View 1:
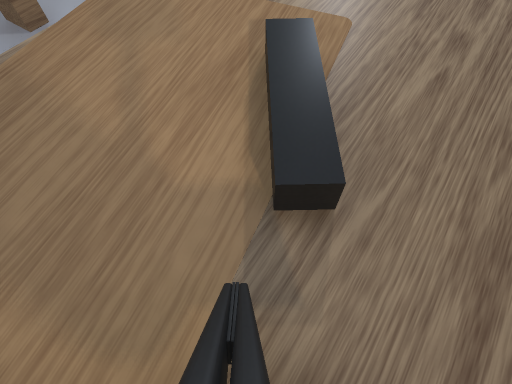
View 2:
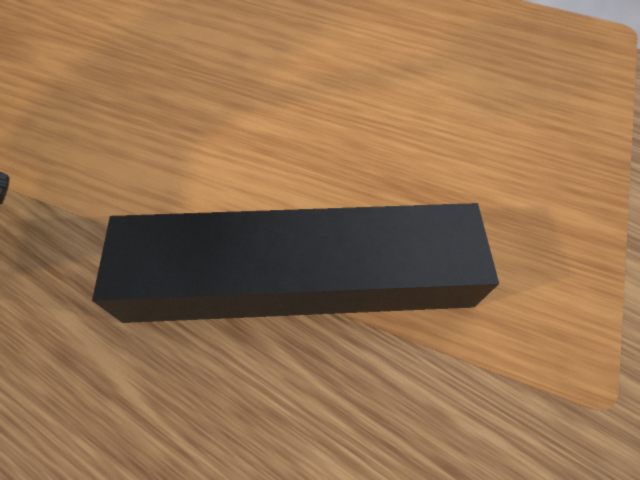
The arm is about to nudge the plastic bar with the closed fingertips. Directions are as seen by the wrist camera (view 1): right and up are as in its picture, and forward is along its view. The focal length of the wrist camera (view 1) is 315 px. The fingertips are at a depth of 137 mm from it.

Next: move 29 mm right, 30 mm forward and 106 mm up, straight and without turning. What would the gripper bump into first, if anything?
Nothing
